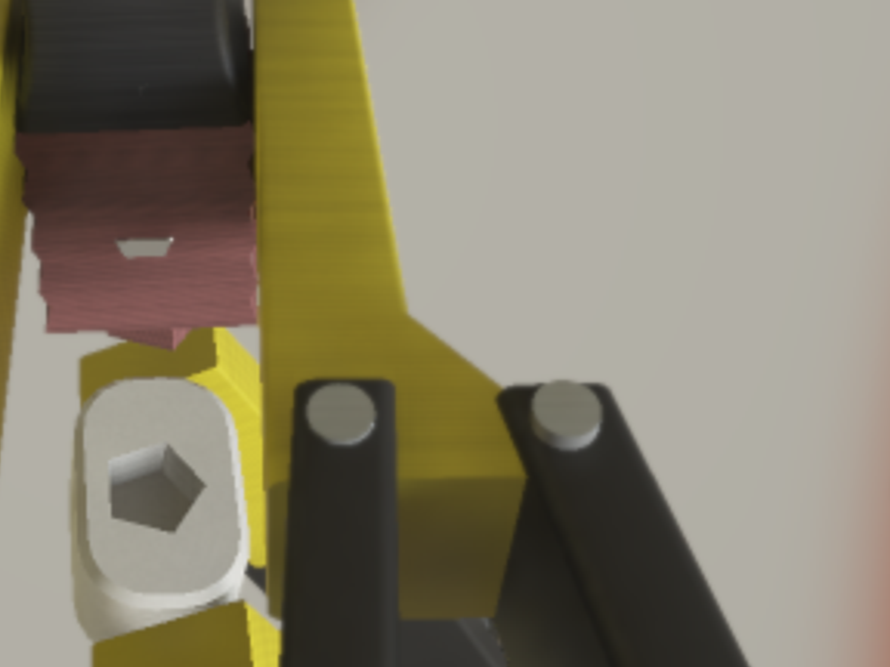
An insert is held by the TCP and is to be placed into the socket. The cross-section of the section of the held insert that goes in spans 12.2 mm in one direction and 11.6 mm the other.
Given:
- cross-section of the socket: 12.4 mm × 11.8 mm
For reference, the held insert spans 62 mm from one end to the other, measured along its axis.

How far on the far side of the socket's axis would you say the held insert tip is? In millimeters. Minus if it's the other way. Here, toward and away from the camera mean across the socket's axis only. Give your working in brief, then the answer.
Leading end at (155, 308), socket at (153, 487)
Gap along the axis ≈ 29.3 mm
Pushed straight in, it lands at (136, 447)
Its miss has a component of 37.0 px away from the camera
Scale that way ≈ 7.28 px/mm
Offset = 37.0 / 7.28 = 5.1 mm
=> 5.1
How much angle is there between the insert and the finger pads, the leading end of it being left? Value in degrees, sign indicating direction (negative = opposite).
0
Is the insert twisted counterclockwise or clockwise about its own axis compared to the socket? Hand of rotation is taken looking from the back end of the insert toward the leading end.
clockwise
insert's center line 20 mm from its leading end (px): (144, 185)
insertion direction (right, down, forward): [-0.11, 0.68, 0.73]
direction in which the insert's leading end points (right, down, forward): [0.02, 0.70, 0.71]
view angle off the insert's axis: 38 degrees
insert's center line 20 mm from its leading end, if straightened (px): (171, 191)
